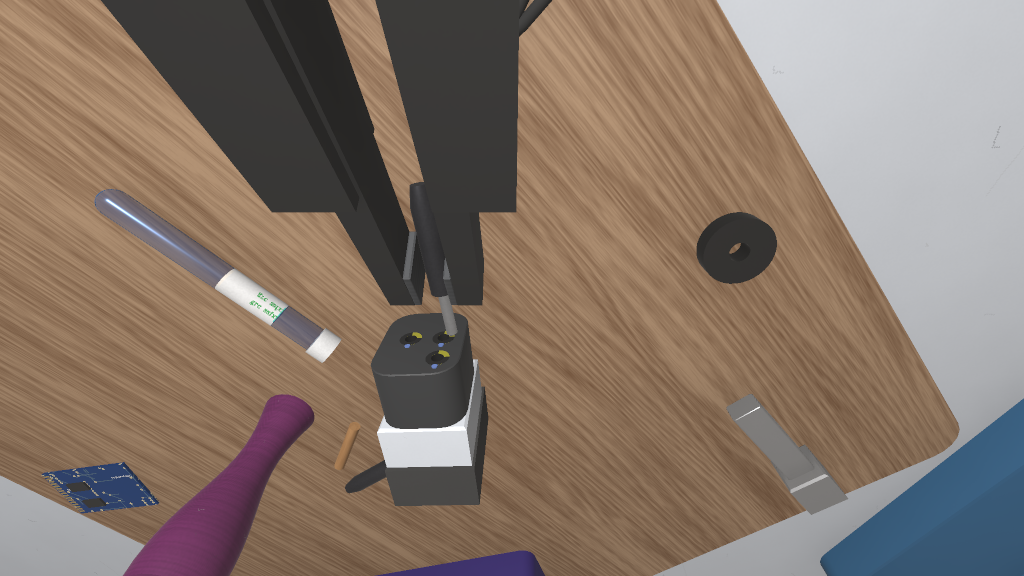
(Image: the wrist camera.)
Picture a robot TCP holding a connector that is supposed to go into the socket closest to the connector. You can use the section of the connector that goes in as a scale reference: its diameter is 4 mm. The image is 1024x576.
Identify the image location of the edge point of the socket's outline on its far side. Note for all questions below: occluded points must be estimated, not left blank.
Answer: [443, 334]
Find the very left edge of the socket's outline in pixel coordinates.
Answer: [437, 338]
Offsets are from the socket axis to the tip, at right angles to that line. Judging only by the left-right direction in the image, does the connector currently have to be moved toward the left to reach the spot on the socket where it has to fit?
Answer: Yes
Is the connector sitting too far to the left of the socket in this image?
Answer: No
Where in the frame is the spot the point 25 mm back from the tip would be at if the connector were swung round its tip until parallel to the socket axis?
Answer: [443, 272]
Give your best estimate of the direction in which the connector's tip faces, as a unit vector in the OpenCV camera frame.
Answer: [0.13, 0.88, 0.46]
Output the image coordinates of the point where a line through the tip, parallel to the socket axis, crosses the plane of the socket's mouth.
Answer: [453, 337]
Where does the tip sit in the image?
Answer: [452, 333]
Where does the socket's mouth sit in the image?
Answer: [443, 337]
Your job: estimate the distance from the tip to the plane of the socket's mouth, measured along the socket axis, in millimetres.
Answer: 2
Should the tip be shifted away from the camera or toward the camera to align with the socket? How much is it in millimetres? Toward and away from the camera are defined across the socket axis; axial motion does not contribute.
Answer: 1 mm away
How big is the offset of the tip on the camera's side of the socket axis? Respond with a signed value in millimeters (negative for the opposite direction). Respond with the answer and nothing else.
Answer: 1
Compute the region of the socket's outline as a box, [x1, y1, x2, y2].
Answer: [437, 334, 449, 340]
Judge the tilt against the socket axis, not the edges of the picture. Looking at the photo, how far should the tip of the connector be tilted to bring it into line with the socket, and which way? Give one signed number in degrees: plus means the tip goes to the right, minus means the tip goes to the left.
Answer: -4°
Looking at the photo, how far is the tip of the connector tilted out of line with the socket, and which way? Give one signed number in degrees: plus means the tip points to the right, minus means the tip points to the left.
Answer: 4°
